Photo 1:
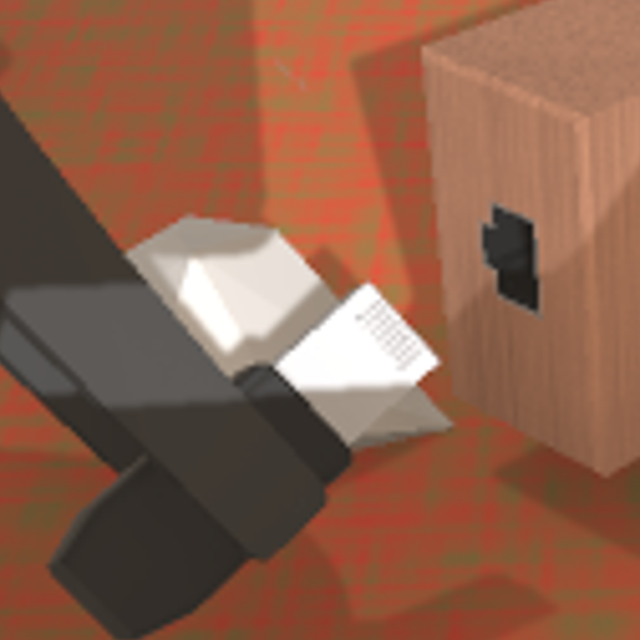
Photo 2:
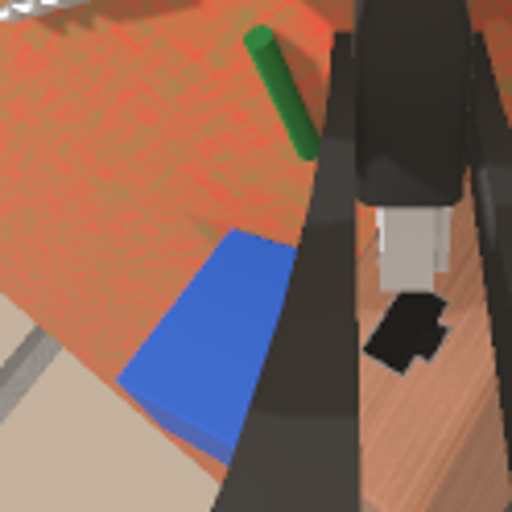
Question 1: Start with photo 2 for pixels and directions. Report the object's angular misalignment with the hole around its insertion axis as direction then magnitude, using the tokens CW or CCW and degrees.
CCW 36
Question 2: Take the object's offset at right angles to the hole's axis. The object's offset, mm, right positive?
3 mm
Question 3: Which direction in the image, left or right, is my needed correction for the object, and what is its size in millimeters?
Left, 3 mm
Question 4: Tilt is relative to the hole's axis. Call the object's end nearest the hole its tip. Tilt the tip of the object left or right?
Right
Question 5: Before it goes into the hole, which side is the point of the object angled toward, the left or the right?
It's angled toward the left.
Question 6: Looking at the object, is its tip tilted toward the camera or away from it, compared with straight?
toward
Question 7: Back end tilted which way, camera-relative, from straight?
Away from the camera.
